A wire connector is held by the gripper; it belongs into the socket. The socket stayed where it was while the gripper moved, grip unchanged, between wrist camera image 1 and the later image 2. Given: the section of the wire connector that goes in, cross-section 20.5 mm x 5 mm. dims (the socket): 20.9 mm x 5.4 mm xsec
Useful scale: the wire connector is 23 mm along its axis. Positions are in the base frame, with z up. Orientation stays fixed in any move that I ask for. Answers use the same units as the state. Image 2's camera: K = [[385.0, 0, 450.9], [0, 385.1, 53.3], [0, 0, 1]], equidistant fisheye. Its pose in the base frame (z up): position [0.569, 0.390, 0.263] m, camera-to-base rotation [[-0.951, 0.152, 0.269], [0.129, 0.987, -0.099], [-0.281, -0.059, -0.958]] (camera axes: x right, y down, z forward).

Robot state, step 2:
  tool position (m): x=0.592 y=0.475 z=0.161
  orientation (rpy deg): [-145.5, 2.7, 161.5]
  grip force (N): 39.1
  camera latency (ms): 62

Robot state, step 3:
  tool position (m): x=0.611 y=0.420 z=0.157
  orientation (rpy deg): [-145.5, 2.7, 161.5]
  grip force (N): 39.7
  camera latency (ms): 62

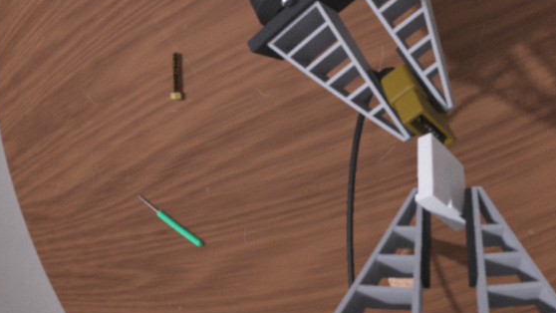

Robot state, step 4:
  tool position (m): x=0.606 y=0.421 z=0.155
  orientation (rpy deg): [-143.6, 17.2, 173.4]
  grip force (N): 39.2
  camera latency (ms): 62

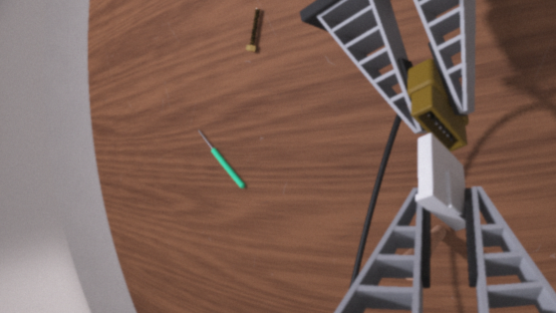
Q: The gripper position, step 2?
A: x=0.592 y=0.475 z=0.161

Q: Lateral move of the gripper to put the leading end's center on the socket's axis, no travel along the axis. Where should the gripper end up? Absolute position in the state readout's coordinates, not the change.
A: x=0.606 y=0.421 z=0.155
